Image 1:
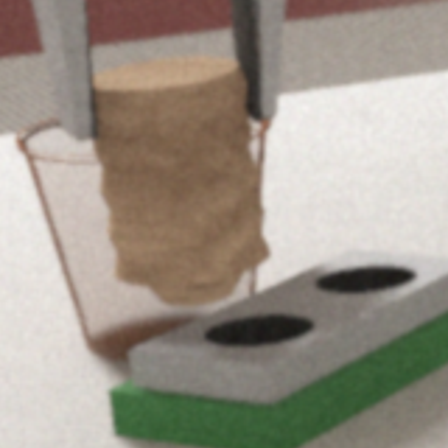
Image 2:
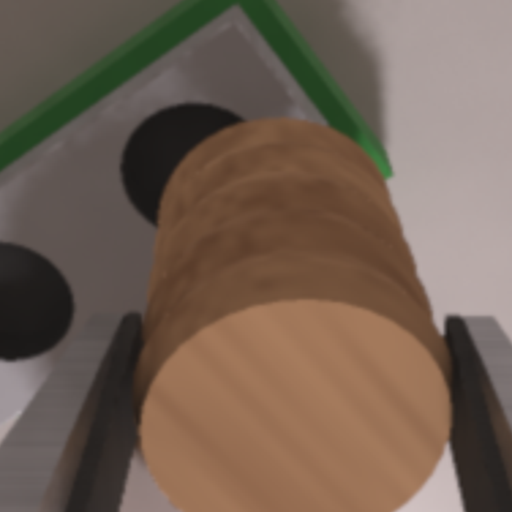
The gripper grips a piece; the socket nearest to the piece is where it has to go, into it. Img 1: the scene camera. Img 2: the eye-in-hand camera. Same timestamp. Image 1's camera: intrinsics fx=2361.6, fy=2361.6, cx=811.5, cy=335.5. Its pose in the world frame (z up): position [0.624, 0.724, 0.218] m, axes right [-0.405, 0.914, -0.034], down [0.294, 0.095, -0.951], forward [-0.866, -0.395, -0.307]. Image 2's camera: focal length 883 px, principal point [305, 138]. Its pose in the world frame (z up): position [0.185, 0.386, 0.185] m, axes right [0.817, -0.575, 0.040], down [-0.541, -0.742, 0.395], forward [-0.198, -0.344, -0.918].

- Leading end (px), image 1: [198, 295]
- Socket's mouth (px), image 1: [259, 330]
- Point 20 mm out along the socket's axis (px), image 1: [251, 259]
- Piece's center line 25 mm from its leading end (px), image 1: [184, 205]
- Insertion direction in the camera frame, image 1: [0.03, 0.95, 0.31]
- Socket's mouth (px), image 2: [196, 172]
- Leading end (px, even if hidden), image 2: [274, 202]
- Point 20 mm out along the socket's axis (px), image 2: [188, 221]
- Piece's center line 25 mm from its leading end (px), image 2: [282, 274]
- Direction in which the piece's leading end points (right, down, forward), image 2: [-0.08, -0.39, 0.92]
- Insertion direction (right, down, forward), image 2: [-0.04, -0.40, 0.92]
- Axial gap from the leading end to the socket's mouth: 12.6 mm
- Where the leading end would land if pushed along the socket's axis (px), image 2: [274, 172]
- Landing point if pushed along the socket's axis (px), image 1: [203, 340]
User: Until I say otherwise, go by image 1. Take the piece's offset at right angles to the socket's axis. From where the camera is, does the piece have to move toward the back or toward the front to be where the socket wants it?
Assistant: back
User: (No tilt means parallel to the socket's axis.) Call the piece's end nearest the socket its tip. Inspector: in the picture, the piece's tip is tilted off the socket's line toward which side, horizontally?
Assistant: Right
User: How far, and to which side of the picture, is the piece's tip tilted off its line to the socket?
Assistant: 2.1° to the right
